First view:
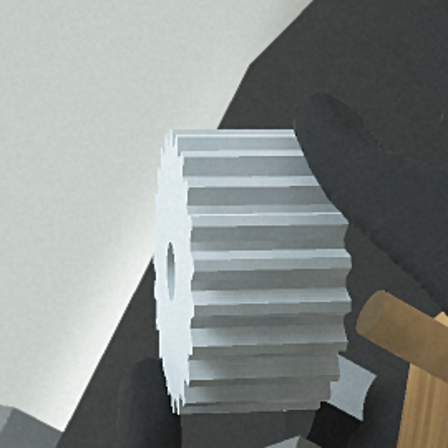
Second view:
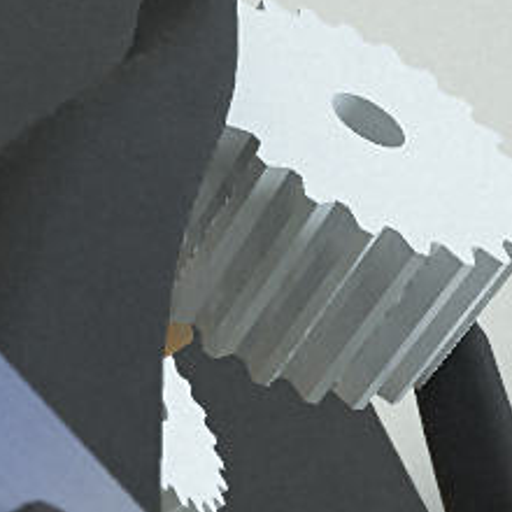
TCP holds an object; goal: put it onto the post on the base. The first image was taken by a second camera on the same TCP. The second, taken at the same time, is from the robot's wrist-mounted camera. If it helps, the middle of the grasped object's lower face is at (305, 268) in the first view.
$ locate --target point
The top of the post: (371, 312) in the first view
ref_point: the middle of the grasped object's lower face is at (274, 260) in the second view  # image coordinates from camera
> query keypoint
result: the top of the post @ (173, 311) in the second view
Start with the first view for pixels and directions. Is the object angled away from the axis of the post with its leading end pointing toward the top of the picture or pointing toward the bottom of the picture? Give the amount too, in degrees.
30° up
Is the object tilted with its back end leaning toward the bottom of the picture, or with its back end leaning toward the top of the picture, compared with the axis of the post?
Down
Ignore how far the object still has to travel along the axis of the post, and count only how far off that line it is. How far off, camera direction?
1 mm too close to the camera.
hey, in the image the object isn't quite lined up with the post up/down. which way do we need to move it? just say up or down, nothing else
down
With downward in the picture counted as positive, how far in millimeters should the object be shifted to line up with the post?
+1 mm
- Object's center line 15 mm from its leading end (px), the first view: (211, 270)
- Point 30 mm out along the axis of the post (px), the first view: (211, 222)
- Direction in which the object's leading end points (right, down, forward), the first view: [0.99, -0.02, 0.13]
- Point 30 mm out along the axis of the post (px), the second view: (387, 172)
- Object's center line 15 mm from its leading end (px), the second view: (338, 164)
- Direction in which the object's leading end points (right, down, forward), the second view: [-0.46, 0.75, 0.48]
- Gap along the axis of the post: 13 mm
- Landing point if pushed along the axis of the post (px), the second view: (179, 322)
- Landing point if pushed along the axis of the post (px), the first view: (376, 308)
